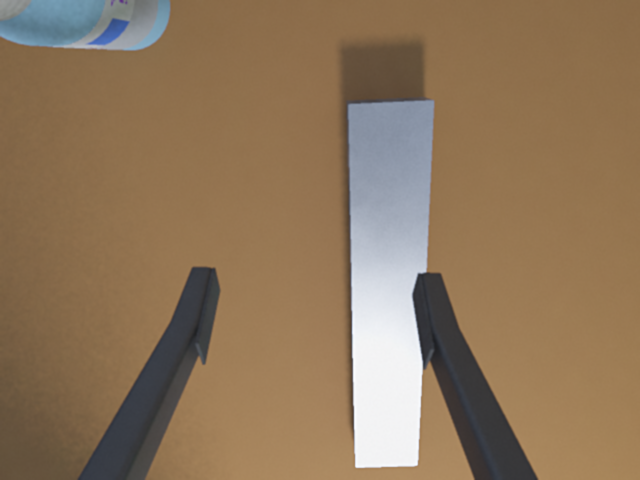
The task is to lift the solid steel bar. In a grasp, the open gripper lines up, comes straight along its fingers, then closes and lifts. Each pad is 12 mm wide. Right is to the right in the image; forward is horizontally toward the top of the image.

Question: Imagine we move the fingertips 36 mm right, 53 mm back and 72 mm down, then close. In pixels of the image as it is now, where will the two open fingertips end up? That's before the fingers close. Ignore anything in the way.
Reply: (326, 308) and (448, 311)

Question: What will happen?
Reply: It's held firmly, and lifts cleanly.

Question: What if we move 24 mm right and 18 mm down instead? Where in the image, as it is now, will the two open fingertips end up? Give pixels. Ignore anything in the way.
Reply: (295, 255) and (470, 260)

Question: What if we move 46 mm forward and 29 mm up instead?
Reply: (173, 153) and (454, 160)

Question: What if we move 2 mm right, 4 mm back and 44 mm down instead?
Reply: (246, 239) and (397, 243)

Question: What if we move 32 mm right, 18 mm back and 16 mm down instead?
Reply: (318, 302) and (490, 306)

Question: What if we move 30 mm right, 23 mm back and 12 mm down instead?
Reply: (313, 319) and (485, 323)

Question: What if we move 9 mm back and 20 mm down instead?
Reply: (231, 276) and (402, 281)

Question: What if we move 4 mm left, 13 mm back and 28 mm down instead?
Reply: (226, 275) and (388, 279)
